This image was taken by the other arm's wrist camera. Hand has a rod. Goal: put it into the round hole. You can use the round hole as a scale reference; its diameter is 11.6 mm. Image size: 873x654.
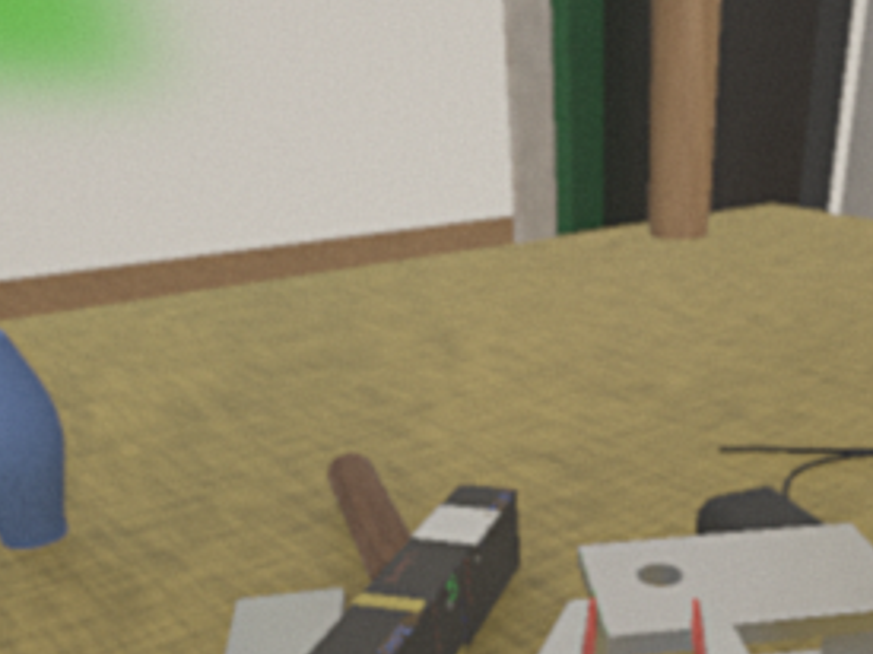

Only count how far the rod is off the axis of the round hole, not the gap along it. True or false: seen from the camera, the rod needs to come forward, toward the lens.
False
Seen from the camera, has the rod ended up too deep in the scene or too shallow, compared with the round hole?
Too shallow
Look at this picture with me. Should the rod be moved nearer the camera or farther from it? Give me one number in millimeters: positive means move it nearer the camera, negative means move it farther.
-5.6 mm
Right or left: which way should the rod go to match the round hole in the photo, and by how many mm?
Left, 1.2 mm
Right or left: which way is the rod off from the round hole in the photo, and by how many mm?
Right, 1.2 mm
